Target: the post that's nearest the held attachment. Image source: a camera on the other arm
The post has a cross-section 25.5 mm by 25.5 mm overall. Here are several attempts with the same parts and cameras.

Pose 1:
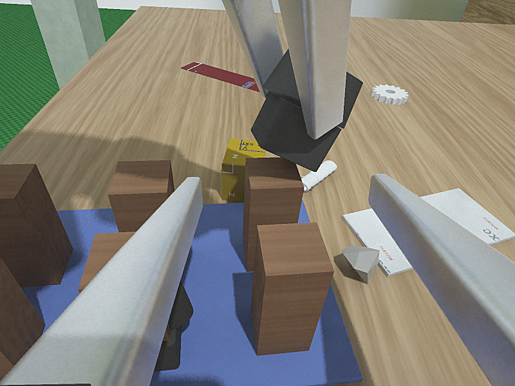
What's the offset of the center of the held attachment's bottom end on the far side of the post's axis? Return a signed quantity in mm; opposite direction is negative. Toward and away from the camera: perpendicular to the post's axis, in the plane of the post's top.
4.2
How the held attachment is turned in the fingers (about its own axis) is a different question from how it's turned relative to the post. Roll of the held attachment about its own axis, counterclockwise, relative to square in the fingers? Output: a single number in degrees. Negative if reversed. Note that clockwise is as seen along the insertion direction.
-27
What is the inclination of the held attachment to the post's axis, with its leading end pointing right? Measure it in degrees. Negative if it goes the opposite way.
-22
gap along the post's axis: 10.4 mm

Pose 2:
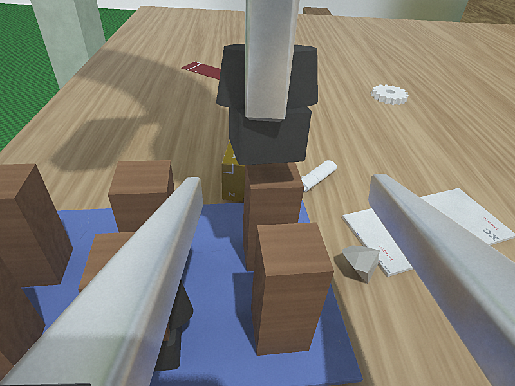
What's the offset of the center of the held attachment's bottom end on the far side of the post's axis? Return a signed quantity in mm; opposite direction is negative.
-1.3
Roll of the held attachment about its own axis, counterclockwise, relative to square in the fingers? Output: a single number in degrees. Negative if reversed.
13
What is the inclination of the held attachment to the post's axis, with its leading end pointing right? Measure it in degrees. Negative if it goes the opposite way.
1
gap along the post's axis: 14.1 mm

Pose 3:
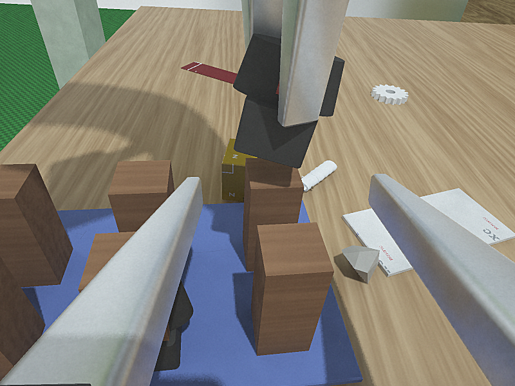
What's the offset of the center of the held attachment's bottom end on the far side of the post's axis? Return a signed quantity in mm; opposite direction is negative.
-1.0
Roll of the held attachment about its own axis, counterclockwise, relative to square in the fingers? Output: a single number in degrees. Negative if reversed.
-28
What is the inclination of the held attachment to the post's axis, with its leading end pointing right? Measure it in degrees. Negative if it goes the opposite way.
-11
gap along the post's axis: 15.6 mm

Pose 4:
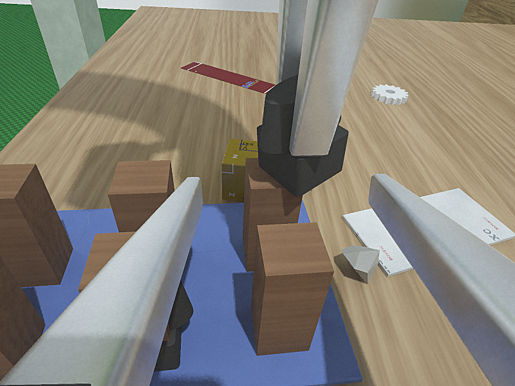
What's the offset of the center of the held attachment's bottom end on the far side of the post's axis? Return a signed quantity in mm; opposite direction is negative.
3.2
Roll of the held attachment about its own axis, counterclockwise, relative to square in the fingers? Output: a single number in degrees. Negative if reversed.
30
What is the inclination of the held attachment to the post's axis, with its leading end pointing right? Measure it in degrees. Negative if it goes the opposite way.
5
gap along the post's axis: 2.5 mm

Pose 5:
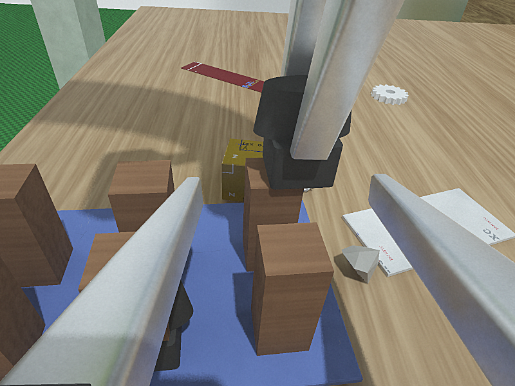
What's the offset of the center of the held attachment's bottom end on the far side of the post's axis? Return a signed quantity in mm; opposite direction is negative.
2.8
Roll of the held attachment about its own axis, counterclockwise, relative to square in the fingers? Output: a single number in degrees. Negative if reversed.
0
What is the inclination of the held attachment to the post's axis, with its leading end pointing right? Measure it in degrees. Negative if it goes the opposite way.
0
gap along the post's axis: 1.2 mm

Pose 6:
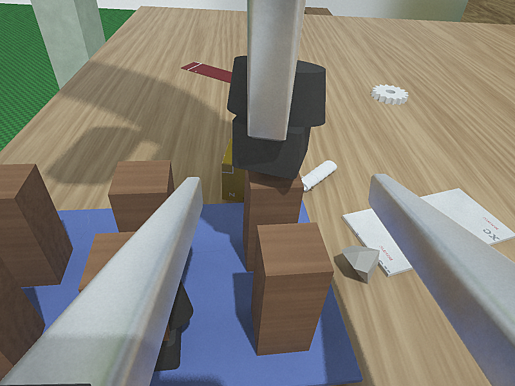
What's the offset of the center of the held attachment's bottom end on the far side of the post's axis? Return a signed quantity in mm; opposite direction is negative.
0.8
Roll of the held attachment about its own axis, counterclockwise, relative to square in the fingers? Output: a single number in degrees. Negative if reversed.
-9
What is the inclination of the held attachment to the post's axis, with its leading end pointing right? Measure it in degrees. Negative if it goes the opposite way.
1
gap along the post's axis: 8.1 mm

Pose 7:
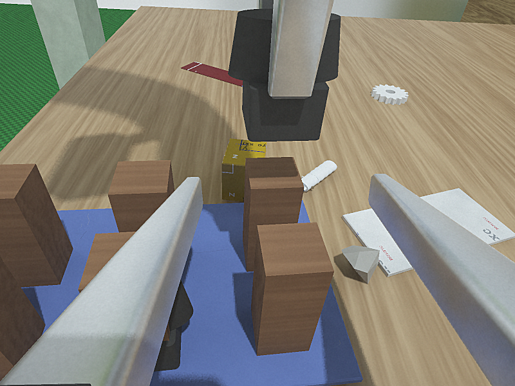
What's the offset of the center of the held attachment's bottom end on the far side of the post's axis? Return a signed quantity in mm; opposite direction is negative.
0.0
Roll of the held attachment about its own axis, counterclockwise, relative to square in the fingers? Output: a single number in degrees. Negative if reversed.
0
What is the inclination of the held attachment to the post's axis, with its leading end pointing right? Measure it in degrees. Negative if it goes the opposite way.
0
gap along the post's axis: 27.1 mm

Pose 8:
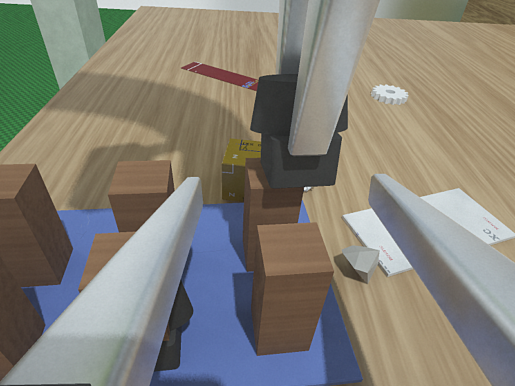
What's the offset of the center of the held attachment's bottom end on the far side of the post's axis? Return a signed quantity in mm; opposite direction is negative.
-2.4
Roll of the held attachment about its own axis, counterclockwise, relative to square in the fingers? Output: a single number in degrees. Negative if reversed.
0
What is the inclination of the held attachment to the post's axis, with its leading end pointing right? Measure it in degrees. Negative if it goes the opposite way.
3
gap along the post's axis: 3.1 mm
